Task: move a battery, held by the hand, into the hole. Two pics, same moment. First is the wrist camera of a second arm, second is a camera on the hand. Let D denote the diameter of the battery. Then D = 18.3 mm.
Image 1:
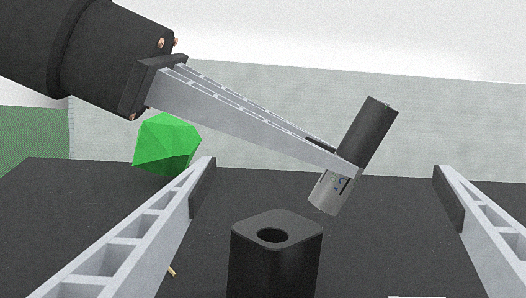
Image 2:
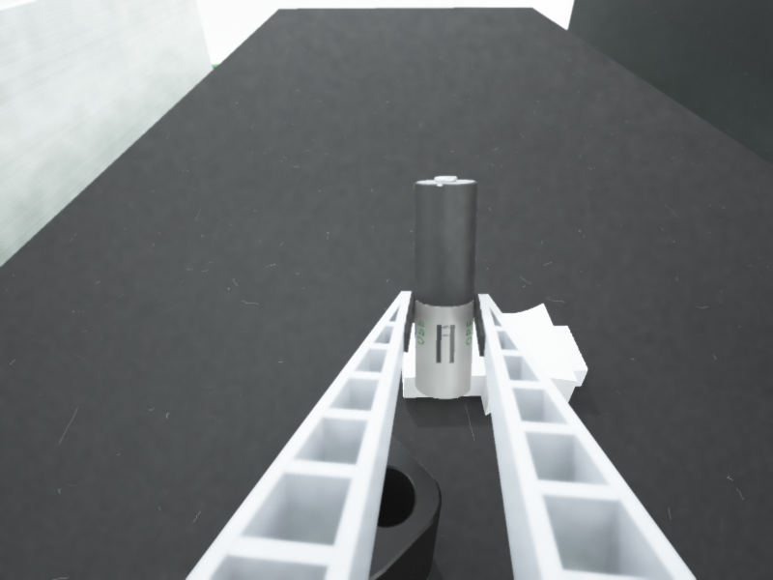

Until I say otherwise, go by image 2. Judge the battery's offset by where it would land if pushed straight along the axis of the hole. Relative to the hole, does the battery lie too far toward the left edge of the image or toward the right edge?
It lies too far toward the right edge.
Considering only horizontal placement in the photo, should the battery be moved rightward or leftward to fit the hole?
It should be moved leftward.
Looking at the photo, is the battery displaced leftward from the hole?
No
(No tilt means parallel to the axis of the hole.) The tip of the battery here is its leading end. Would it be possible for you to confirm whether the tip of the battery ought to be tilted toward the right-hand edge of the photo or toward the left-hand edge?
It ought to be tilted toward the left-hand edge.
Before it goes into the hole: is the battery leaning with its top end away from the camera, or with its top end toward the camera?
away
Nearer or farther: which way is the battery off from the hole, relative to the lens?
Farther
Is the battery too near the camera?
No
